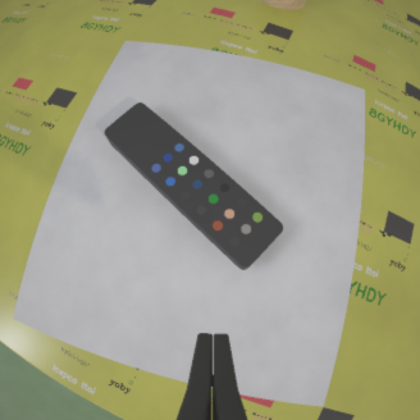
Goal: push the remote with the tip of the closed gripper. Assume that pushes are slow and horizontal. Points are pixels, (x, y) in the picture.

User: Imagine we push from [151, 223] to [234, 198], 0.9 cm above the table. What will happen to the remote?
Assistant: It slides, and turns counterclockwise by about 30° (seen from above).
